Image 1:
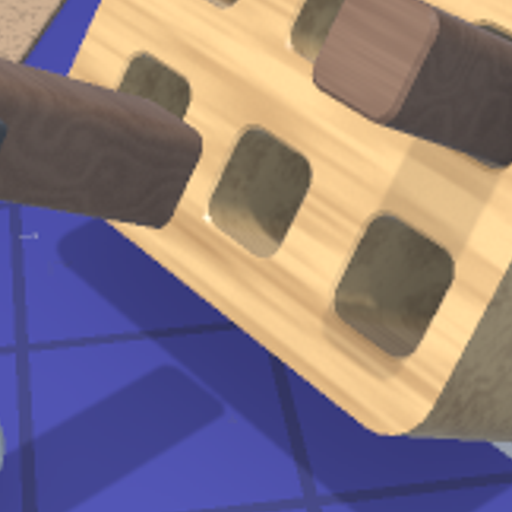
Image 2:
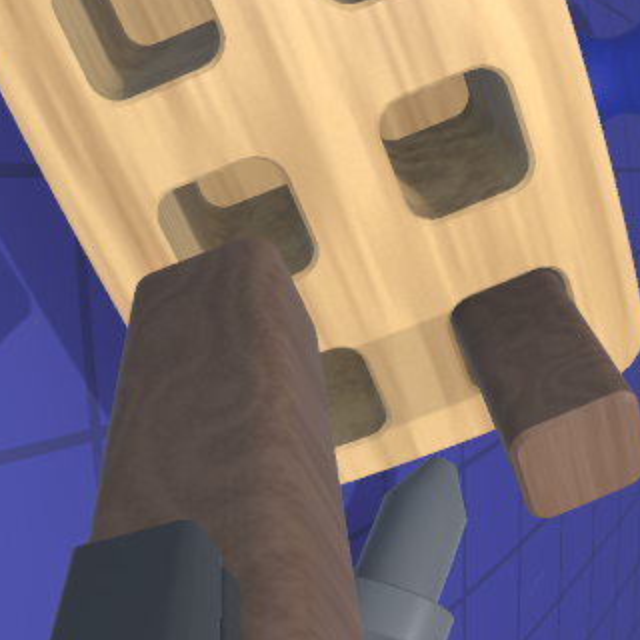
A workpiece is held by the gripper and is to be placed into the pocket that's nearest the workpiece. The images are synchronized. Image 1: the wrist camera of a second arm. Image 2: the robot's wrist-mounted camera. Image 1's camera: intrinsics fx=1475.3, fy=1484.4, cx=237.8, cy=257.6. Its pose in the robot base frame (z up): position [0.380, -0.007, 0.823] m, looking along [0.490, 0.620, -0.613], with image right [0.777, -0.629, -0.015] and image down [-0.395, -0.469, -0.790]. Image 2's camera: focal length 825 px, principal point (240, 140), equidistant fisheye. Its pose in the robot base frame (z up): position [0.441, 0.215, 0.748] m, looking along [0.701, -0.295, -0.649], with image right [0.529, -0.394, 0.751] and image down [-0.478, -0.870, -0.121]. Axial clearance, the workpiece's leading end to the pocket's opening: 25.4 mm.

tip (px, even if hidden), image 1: (155, 164)
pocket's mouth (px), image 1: (256, 192)
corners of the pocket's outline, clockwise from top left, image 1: (245, 119), (316, 166), (267, 266), (199, 215)
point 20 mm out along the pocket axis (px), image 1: (183, 173)
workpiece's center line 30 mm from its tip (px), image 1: (28, 134)
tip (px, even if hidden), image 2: (226, 312)
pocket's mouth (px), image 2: (235, 235)
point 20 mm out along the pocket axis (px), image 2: (233, 302)
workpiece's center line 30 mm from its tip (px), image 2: (225, 488)
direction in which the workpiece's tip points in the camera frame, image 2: [-0.01, -0.36, 0.93]
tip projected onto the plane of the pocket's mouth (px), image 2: (230, 225)
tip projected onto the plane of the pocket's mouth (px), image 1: (249, 188)
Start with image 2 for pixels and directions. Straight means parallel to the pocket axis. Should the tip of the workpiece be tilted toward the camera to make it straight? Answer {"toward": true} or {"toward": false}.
{"toward": false}
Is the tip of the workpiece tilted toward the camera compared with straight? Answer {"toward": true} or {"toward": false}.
{"toward": true}
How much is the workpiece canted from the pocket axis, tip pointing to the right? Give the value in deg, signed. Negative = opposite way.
-1.1
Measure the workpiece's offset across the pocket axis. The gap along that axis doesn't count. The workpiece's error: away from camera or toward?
Toward the camera.
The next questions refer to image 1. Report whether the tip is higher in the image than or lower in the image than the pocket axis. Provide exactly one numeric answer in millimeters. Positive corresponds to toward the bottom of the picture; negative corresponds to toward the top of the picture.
-0.4
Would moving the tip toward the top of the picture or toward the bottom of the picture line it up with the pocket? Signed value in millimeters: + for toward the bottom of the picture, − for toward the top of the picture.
0.4
